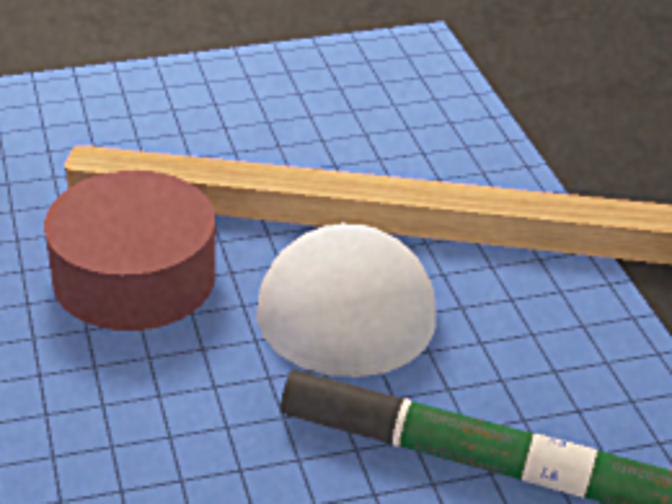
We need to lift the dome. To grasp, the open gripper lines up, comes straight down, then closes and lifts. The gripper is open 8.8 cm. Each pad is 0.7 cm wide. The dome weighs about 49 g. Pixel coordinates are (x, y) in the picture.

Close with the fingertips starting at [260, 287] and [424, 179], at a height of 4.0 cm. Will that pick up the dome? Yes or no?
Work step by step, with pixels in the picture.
Way in: clear.
Between the pads: nothing. They close 0.6 cm short of it.
Answer: No
